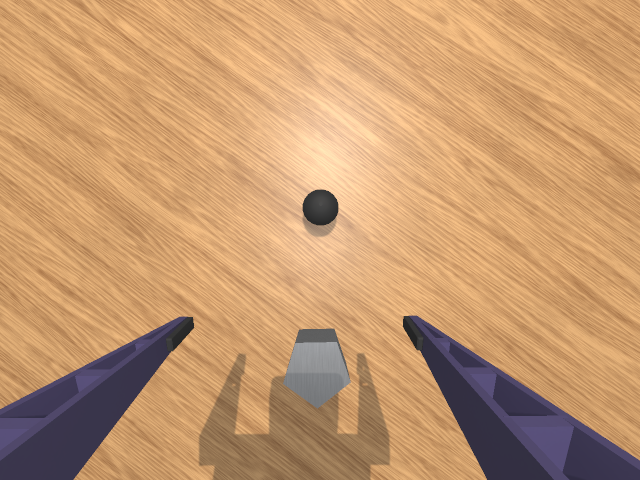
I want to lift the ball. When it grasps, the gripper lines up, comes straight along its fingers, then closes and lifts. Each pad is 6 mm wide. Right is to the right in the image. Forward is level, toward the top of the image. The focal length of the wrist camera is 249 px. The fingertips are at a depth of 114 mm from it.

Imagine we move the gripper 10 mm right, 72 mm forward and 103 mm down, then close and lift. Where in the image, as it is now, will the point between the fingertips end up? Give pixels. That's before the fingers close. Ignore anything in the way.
[320, 207]

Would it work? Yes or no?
Yes
